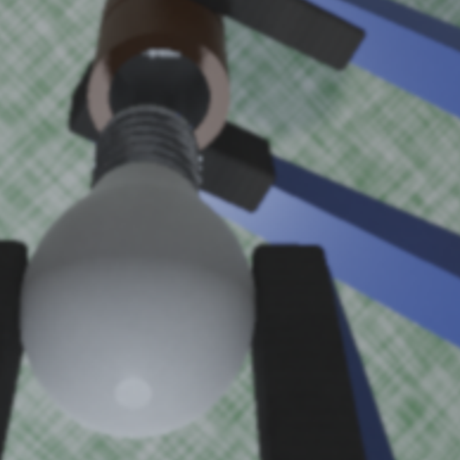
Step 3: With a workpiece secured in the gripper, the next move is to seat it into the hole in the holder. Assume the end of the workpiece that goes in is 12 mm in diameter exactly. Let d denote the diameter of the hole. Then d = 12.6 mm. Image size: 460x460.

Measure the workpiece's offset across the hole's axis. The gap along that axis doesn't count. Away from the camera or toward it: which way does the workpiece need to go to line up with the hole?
toward
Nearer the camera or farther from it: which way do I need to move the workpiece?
Nearer the camera.
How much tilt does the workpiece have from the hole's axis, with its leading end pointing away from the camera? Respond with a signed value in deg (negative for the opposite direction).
-2
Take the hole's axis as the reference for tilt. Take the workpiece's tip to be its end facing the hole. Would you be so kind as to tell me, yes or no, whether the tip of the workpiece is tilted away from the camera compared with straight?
No
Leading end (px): (147, 149)
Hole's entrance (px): (159, 97)
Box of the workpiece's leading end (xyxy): [96, 104, 198, 193]
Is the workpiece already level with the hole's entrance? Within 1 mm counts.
No
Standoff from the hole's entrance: 10.2 mm
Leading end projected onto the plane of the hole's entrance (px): (150, 104)
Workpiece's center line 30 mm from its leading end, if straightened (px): (136, 332)
